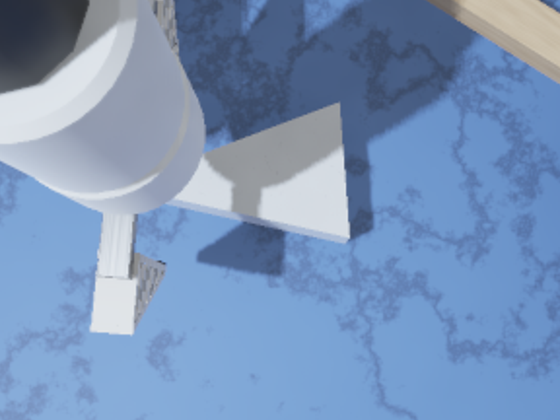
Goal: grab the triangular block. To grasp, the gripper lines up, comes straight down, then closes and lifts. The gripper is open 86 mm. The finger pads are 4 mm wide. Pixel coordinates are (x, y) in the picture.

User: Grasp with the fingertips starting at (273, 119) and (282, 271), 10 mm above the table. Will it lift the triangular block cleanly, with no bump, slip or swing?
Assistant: Yes.
